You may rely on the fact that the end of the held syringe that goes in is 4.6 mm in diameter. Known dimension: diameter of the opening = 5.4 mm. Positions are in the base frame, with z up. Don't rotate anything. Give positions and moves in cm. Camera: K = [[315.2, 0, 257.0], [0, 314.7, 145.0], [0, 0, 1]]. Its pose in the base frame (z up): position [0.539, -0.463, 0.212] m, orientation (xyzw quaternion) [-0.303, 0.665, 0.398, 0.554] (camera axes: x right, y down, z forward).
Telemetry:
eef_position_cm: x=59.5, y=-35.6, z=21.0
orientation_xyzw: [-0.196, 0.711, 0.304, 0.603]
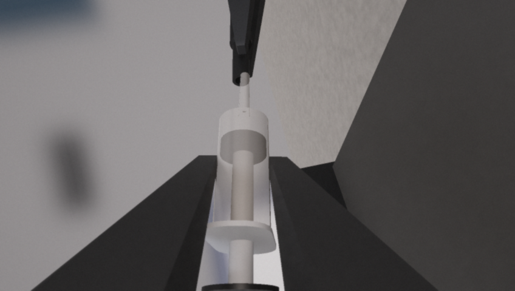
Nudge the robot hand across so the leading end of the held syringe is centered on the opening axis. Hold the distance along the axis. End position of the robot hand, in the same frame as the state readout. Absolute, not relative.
x=59.5, y=-34.7, z=21.2
